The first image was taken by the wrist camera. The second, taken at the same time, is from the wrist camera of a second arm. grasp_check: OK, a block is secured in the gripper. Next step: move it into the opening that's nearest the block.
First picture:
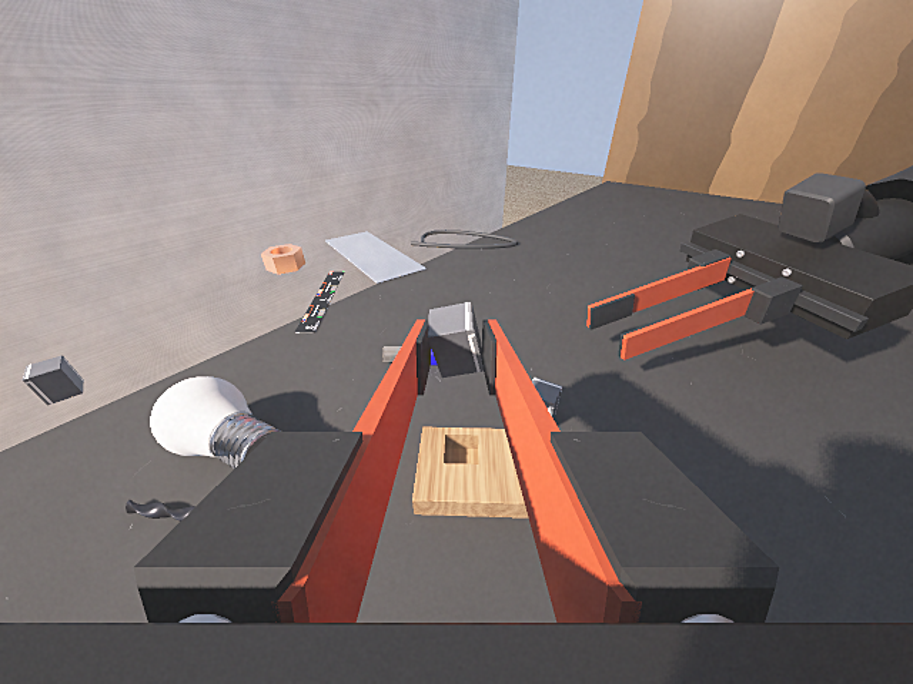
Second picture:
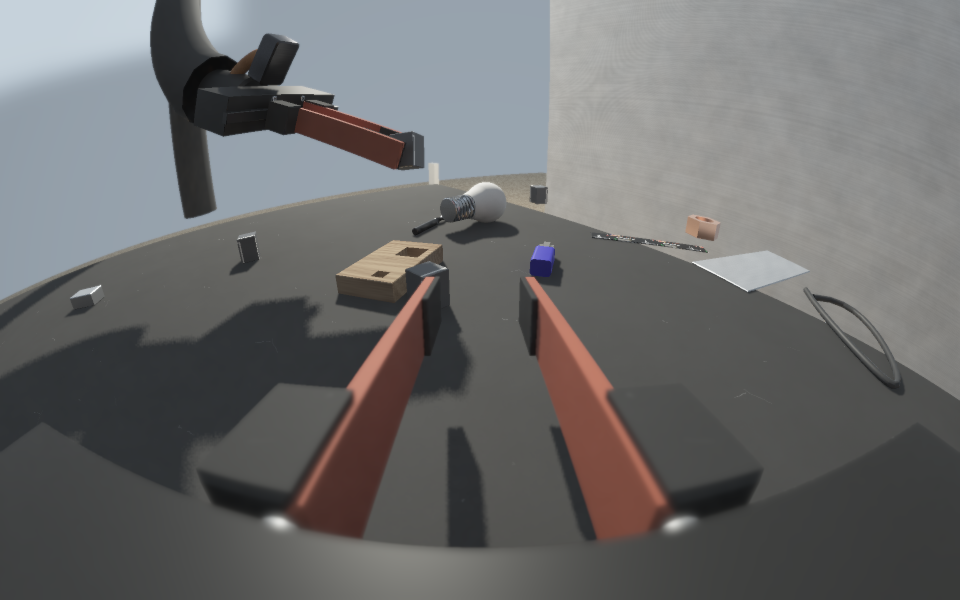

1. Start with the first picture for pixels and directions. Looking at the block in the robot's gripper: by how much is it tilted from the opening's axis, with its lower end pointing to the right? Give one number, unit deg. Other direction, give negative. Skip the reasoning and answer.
13
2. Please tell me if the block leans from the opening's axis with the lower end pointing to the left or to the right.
right
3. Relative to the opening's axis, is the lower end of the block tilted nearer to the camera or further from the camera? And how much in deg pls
further, 5°
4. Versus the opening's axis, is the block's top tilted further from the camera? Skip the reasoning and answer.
no
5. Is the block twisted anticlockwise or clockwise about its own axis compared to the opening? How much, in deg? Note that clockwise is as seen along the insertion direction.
anticlockwise, 2°
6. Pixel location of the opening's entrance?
[461, 448]
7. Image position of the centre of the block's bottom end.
[462, 360]
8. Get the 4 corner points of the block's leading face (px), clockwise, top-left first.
[444, 350], [480, 344], [483, 371], [443, 377]
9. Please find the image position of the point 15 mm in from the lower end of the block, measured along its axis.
[454, 334]
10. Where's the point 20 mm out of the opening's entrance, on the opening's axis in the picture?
[461, 424]
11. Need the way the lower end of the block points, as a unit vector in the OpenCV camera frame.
[0.22, 0.73, 0.64]
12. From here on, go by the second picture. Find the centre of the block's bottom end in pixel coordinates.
[407, 168]
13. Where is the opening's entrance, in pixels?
[411, 252]
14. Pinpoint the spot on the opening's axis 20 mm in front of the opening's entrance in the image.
[410, 225]
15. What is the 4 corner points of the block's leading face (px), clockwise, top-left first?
[390, 168], [412, 165], [423, 168], [402, 170]
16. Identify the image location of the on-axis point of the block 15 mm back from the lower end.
[406, 147]
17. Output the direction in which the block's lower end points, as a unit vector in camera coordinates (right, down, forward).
[0.02, 0.97, 0.23]
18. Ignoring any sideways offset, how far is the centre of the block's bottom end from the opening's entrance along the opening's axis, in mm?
61.9 mm
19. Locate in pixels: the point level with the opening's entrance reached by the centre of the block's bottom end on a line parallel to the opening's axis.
[411, 252]
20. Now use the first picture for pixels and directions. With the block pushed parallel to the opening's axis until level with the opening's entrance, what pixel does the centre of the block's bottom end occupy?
[461, 448]
